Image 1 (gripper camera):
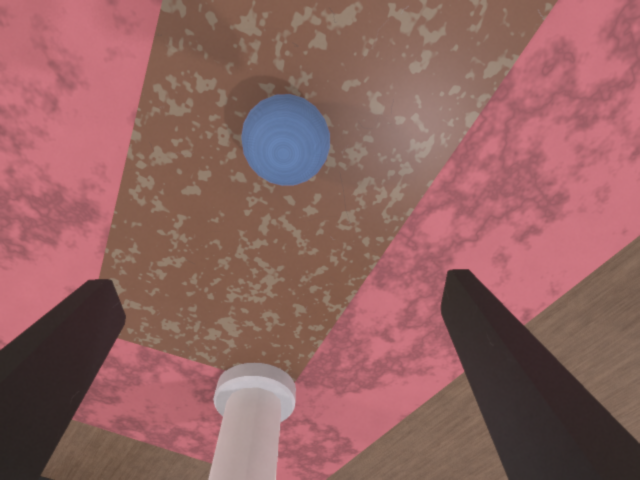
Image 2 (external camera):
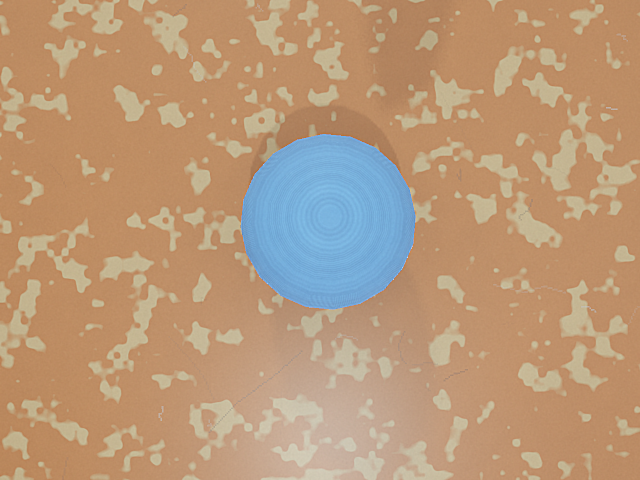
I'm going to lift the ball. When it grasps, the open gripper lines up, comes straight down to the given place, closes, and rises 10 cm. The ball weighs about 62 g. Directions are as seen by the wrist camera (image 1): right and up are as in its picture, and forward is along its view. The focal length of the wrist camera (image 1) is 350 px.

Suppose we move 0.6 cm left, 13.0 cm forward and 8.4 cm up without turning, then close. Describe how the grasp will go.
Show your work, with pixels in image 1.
Open fingertips: [225, 136] and [363, 132]
Their height above the table: 3.3 cm
Way in: clear.
The fingers overlap it by 2.5 cm from their tips.
Width at the pads: 5.6 cm
Once gripped, the pads press on it about 10° from head-on.
Weight: about 62 g
Center of mass: [286, 141], 0.6 cm horizontally from the middle of where it's gripped
The pads can hold that.
Answer: It's held firmly, and lifts cleanly.
